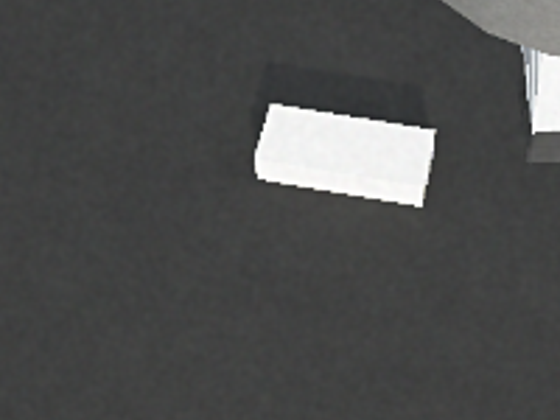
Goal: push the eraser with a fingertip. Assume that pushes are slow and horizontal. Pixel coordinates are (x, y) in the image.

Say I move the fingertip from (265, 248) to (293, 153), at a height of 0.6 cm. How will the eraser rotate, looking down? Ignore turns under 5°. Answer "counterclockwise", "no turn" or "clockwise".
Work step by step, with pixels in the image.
In the image, it goes mostly up.
The center of mass is at (345, 154).
The push's line passes left of the center of mass.
Pushing up, left of the center of mass, turns it clockwise.
Answer: clockwise
